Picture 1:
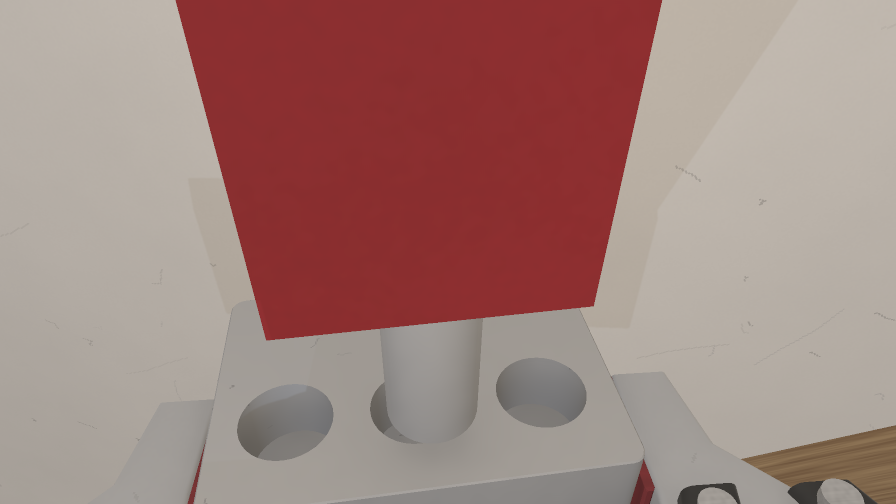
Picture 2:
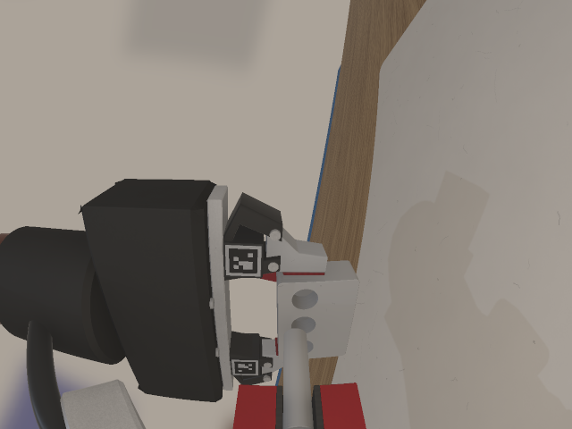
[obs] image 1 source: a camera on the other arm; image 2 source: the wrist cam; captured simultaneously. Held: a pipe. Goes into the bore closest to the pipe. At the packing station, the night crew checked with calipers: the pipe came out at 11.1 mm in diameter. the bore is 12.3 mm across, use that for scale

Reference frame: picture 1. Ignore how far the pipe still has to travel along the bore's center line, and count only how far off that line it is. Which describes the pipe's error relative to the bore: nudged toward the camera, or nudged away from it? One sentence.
It's nudged toward the camera.
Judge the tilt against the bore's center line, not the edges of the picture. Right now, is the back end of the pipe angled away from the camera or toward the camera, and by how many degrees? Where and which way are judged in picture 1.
Toward the camera, 4 degrees
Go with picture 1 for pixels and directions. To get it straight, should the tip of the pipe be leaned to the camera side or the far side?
Lean it 4° to the camera side.
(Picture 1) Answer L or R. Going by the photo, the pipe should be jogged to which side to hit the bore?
L
